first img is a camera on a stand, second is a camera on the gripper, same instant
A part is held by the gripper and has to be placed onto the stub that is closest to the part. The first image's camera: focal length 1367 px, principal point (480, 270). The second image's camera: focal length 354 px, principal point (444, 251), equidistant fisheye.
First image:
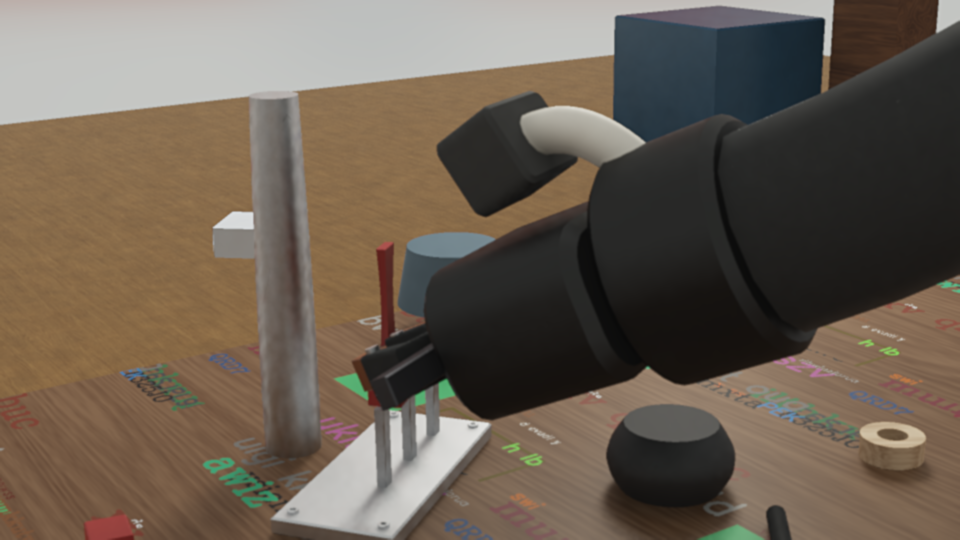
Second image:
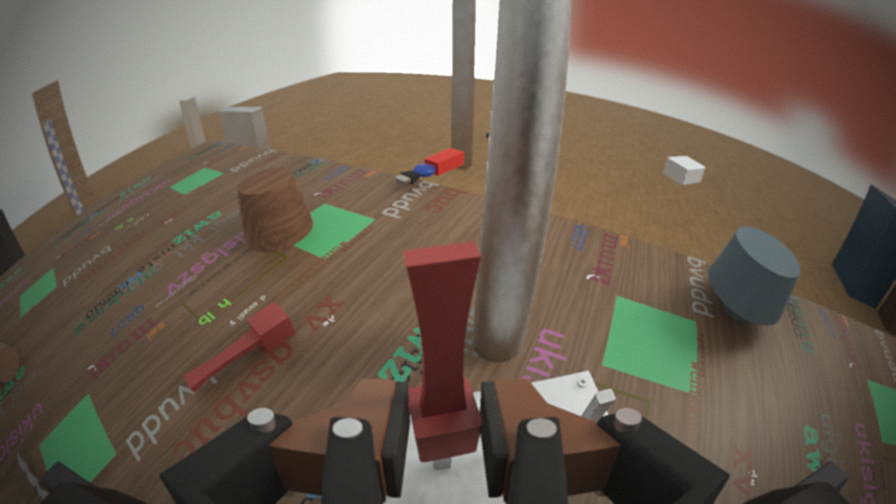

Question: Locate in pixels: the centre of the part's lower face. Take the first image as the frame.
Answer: (390, 400)

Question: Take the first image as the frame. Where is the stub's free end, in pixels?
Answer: (381, 407)

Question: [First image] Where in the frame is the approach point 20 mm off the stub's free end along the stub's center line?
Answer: (379, 352)

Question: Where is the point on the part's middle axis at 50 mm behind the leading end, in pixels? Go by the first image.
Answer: (385, 258)

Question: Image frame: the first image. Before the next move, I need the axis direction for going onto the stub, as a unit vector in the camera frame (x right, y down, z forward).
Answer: [0.01, 0.96, 0.29]

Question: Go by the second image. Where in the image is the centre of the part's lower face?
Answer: (443, 436)

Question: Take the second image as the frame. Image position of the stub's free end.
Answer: (440, 429)

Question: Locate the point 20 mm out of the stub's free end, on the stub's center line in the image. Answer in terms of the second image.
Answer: (440, 390)

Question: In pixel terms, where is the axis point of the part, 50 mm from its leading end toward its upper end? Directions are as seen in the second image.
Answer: (441, 280)

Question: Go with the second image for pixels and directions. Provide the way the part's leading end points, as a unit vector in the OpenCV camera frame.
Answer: [0.00, 0.79, 0.61]

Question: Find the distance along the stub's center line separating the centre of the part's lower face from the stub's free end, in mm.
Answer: 3.1 mm

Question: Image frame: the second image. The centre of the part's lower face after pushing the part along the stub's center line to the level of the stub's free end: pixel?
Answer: (443, 440)

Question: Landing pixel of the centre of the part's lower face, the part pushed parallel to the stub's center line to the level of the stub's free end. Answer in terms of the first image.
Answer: (390, 408)

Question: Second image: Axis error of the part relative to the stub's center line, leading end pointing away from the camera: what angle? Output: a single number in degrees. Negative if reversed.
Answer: 0

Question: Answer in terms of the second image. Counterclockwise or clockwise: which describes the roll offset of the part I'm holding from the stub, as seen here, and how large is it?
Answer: Counterclockwise, 4°.

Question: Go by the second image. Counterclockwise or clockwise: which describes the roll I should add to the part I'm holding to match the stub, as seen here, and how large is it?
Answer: Clockwise, 4°.

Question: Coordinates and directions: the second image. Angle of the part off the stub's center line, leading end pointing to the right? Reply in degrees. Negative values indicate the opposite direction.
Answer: 0

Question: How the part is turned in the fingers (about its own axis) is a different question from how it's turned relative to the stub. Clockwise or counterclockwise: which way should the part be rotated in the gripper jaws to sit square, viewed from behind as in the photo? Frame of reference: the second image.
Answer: Clockwise

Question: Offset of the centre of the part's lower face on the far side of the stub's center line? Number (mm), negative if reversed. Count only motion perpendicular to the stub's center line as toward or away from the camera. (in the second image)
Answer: -3.2

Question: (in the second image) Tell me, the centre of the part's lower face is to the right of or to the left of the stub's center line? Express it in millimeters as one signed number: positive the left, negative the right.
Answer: -0.6
